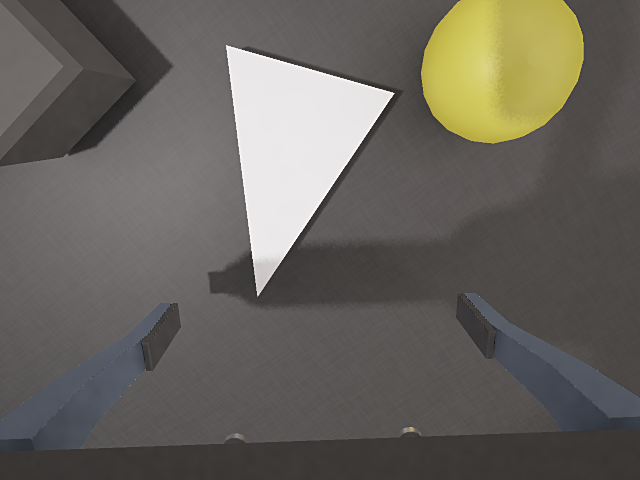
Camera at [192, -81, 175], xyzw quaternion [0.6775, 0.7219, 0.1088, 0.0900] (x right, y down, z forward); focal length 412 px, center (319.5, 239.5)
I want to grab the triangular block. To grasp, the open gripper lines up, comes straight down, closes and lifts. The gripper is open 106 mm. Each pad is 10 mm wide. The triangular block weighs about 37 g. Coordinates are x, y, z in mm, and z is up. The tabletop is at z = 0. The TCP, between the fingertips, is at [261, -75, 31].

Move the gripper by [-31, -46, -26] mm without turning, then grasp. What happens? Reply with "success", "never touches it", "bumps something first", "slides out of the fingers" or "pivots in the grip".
success
